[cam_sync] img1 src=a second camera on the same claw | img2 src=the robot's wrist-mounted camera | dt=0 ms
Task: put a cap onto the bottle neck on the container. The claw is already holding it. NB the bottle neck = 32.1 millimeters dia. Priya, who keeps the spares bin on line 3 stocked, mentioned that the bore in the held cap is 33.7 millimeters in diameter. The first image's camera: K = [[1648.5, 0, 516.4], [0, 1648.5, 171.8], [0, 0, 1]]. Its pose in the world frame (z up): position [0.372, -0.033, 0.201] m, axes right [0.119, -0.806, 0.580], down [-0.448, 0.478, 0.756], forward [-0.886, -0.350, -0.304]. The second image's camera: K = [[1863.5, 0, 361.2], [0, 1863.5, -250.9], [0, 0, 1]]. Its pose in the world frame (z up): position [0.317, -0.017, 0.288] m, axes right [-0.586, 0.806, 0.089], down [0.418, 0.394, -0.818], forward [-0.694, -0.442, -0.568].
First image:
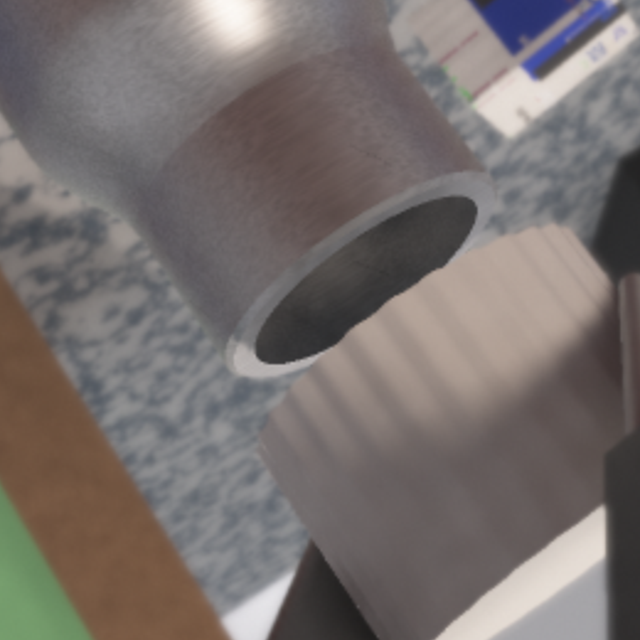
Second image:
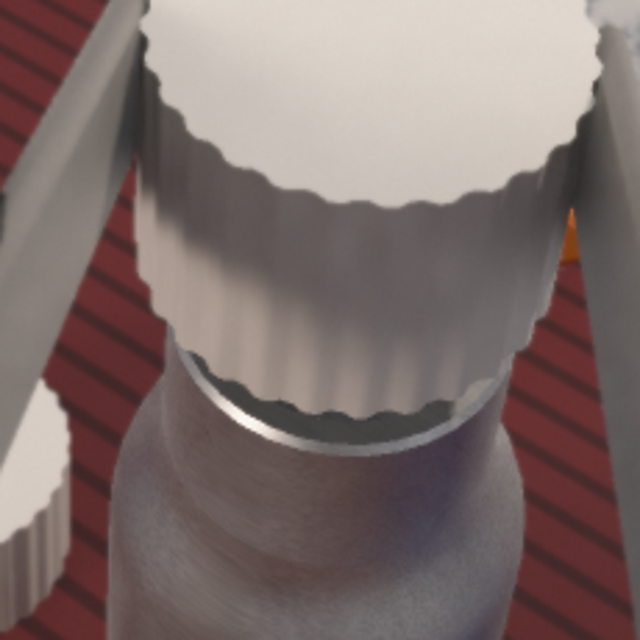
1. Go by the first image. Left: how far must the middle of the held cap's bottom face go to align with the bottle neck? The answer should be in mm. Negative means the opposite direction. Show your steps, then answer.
Leading end at (419, 346), bottle neck at (368, 281)
Gap along the axis ≈ 8.5 mm
Pushed straight on, it lands at (371, 278)
Its miss has a component of 4.3 px right
Scale that way ≈ 10.19 px/mm
Offset = 4.3 / 10.19 = 0.4 mm
So: 0.4

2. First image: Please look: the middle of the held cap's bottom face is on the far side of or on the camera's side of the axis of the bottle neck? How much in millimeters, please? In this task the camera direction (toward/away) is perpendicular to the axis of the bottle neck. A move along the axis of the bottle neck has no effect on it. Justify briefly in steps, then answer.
The first image: leading end at (419, 346), bottle neck at (368, 281)
The second image: leading end at (346, 235), bottle neck at (344, 296)
Let g be the gap along the axis, d the offset away from the first image's camera, and s the offset to the right in the first image
s ≈ 0.4 mm
In the first image it looks 8.0 mm out along the axis: 0.95 g + 0.3 d = 8.0
In the second image it looks 5.1 mm out along the axis: 0.63 g + 0.75 d + 0.21 s = 5.1
Solving: g = 8.6 mm, d = -0.5 mm
So: 0.5 mm to the camera's side

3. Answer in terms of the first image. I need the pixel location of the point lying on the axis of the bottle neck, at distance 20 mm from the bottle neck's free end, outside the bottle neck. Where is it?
(484, 444)

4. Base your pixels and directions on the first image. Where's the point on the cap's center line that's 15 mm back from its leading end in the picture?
(509, 471)

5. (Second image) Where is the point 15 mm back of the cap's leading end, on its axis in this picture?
(361, 115)

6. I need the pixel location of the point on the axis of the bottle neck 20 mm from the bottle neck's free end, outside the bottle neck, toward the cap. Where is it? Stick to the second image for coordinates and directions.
(364, 143)

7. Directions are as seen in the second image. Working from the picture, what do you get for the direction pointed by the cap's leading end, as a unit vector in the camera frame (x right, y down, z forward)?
[-0.09, 0.82, 0.57]

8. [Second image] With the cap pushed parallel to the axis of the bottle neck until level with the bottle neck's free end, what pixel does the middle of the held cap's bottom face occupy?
(338, 298)

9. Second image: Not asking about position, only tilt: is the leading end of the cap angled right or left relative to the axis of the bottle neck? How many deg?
0°

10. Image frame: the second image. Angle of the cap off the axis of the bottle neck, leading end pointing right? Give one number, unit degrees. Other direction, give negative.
0
